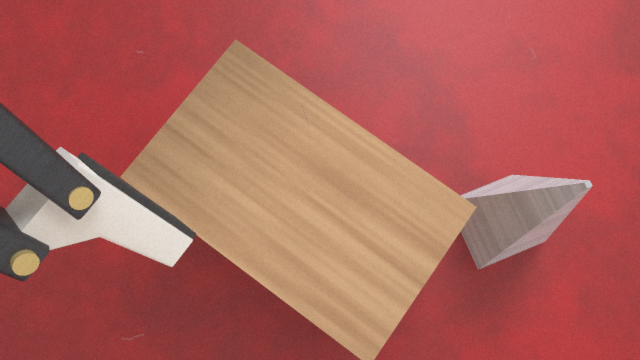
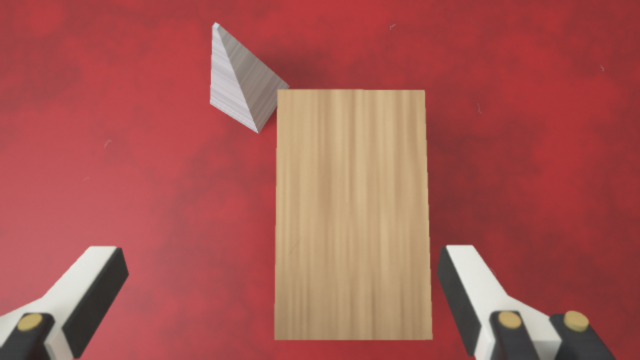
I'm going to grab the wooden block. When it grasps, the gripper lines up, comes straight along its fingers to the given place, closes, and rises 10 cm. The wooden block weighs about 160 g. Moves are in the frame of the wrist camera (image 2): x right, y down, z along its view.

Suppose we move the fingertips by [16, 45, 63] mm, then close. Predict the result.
The fingers miss it, and close on air.

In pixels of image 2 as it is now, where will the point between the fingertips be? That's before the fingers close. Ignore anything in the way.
[330, 334]

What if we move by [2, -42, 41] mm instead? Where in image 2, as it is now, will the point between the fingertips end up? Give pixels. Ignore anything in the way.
[297, 134]

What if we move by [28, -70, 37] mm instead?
[363, 61]

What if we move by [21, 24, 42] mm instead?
[343, 300]

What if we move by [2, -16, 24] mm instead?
[293, 203]

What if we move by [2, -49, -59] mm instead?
[260, 15]

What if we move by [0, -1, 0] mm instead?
[282, 255]
